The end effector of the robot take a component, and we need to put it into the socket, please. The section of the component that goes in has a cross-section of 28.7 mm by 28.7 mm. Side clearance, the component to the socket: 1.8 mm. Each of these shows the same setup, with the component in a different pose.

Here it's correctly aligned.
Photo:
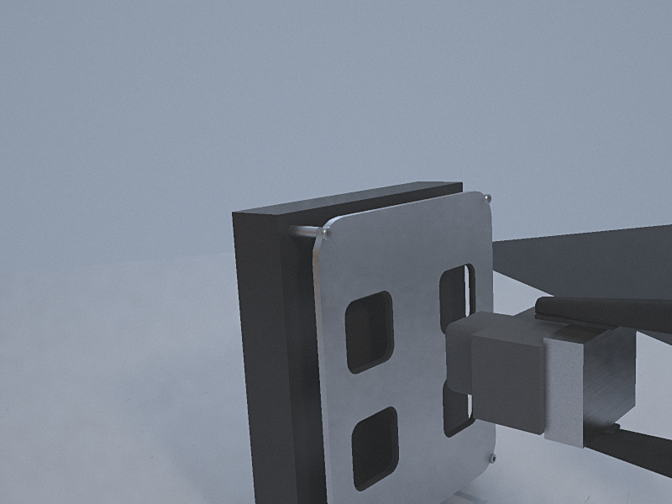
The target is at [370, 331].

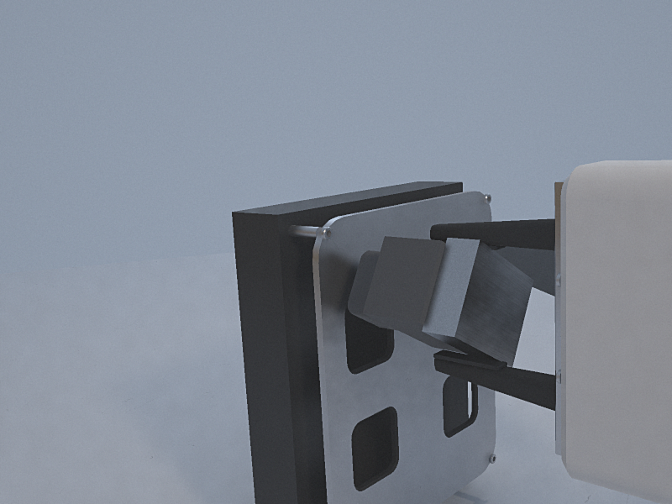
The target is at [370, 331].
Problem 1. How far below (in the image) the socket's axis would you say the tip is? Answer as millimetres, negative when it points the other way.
-19.0
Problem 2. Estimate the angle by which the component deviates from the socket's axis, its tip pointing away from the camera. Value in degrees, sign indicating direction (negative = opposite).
0
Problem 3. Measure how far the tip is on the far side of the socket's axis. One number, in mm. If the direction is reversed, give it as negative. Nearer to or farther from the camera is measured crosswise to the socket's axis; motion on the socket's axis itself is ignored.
-14.4
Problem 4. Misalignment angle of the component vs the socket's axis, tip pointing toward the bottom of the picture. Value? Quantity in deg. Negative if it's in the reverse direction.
0
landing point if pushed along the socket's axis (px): [357, 287]
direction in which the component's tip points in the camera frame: [-0.74, -0.08, 0.67]

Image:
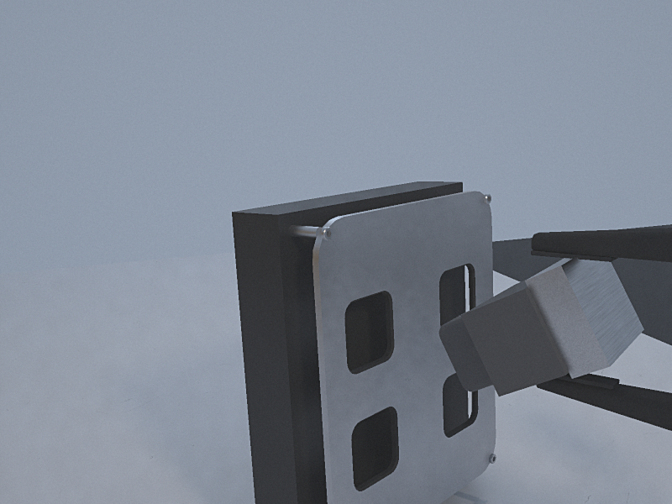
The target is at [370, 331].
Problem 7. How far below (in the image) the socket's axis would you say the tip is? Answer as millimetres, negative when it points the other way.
0.8
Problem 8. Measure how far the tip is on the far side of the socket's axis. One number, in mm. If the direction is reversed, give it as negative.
-3.4
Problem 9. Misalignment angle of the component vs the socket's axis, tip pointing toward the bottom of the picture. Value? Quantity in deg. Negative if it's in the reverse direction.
27
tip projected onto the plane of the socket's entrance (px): [365, 332]
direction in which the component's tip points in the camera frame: [-0.71, 0.38, 0.59]

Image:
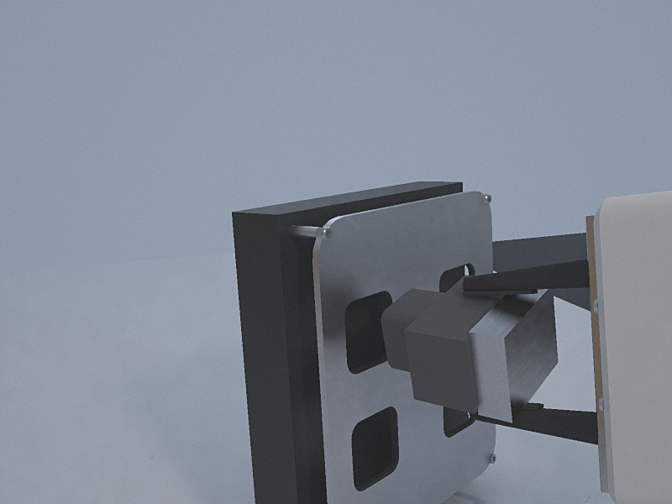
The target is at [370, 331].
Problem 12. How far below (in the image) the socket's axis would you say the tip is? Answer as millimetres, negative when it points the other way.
-4.4
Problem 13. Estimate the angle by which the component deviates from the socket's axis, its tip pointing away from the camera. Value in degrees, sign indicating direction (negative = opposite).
-5
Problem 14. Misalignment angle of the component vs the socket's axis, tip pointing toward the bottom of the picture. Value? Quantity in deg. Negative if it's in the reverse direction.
0
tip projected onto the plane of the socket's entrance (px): [371, 322]
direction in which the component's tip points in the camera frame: [-0.79, -0.09, 0.60]

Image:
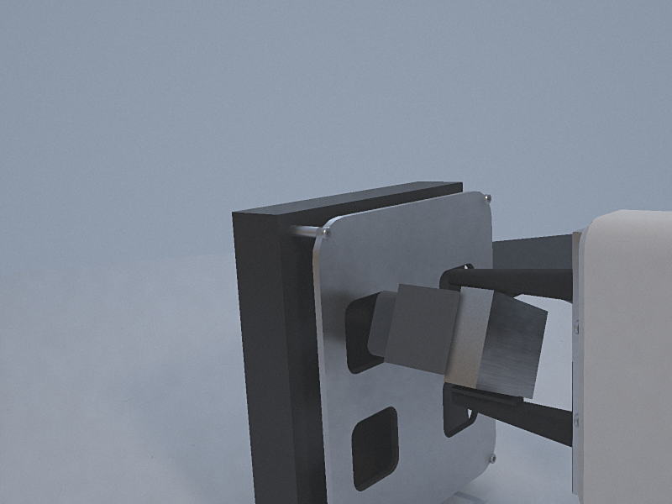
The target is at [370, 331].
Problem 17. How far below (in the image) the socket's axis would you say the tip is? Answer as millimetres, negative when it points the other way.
-4.4
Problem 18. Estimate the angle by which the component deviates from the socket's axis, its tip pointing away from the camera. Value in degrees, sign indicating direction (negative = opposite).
0
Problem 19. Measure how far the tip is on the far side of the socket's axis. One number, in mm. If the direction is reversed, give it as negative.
-1.1
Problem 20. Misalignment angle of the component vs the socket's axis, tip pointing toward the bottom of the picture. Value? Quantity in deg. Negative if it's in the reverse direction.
0
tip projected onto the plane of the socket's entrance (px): [370, 322]
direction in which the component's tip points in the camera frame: [-0.74, -0.08, 0.67]

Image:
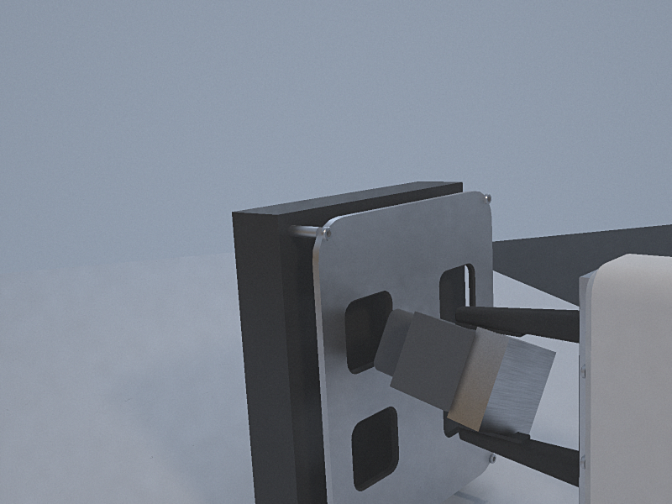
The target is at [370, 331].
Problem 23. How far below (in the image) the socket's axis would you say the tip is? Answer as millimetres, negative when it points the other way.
2.0
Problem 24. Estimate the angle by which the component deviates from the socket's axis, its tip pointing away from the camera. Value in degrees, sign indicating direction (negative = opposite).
-3
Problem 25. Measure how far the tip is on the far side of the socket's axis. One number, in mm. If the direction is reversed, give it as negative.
4.2
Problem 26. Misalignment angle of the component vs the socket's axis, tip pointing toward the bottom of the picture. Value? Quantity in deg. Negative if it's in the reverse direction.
-9
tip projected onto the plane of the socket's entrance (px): [375, 337]
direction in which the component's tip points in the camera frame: [-0.73, -0.24, 0.64]

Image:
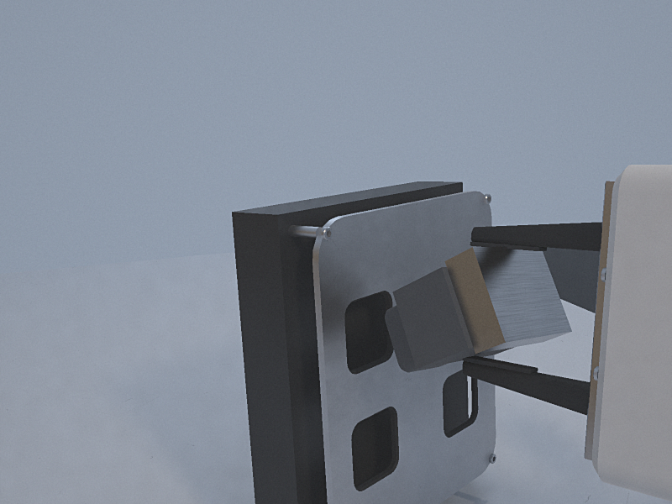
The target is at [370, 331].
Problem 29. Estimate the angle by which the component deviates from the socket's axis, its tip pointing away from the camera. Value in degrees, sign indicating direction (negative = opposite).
10
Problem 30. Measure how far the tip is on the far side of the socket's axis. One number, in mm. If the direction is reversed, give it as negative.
2.4
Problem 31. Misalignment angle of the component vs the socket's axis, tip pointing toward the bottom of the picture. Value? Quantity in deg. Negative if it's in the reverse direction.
25
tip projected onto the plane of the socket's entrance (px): [373, 331]
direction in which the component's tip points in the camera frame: [-0.63, 0.38, 0.68]

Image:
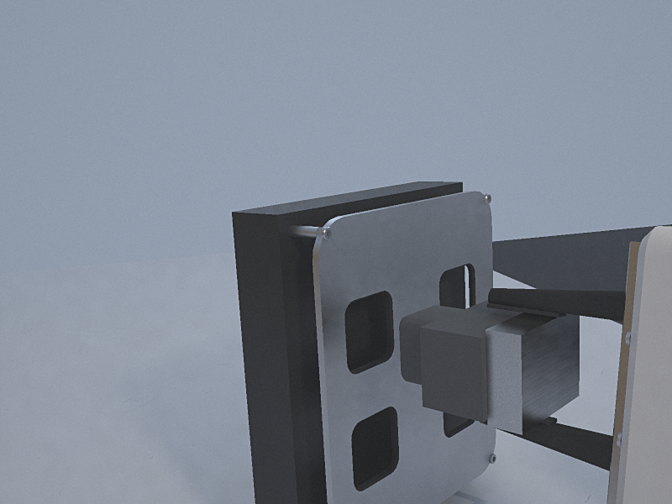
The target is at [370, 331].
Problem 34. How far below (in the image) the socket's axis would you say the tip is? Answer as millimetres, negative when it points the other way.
0.5
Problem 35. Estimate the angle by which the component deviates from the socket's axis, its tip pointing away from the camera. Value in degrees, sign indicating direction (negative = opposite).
0
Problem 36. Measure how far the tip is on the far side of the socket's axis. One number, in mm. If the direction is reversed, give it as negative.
-1.7
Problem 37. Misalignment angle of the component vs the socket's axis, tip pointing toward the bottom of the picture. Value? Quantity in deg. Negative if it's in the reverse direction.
0
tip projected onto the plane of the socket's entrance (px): [368, 332]
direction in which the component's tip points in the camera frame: [-0.74, -0.08, 0.67]
